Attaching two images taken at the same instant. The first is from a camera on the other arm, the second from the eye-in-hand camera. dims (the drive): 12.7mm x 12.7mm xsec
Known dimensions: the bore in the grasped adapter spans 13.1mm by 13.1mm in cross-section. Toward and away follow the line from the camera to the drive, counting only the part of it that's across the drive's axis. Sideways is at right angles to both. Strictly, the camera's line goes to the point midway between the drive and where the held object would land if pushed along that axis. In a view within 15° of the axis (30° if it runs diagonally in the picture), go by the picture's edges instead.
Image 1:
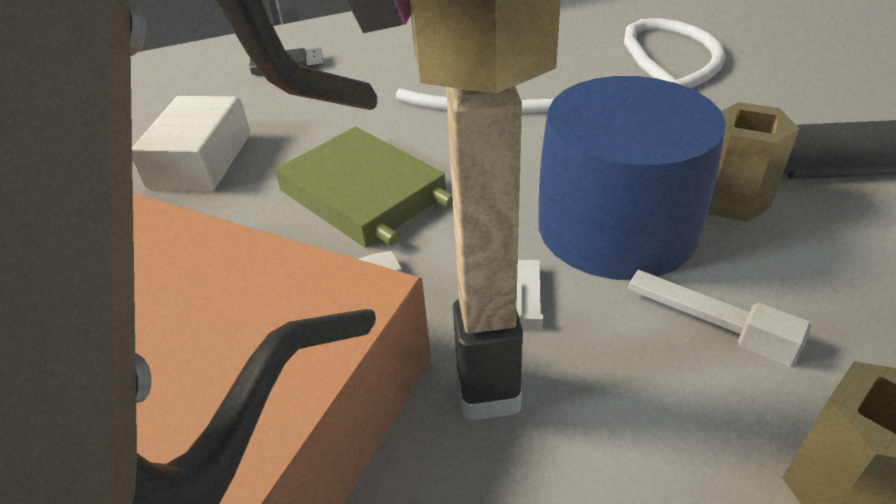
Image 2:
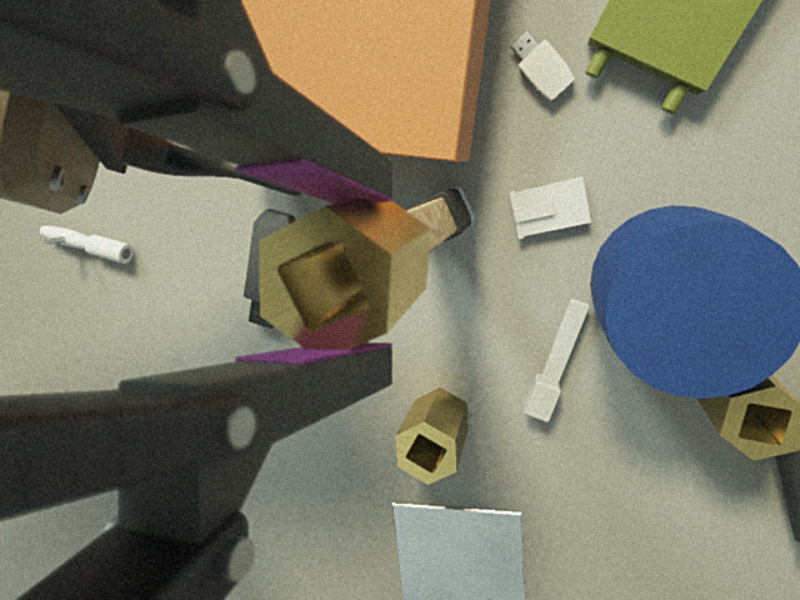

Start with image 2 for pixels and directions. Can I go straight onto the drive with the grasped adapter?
Yes. It's lined up and straight, so slide it straight on.
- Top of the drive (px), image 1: (482, 81)
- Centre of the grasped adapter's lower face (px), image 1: (482, 59)
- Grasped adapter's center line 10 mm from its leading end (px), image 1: (481, 4)
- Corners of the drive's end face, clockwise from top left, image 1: (450, 72), (505, 66), (516, 92), (458, 98)
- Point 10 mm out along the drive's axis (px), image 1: (481, 29)
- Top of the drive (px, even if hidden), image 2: (383, 250)
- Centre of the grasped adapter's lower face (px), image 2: (378, 253)
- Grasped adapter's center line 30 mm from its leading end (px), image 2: (331, 281)
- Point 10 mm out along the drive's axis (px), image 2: (371, 257)
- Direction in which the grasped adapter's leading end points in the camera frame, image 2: [0.24, -0.25, 0.94]
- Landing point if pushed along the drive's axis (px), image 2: (383, 250)
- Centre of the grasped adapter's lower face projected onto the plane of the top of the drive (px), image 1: (482, 81)
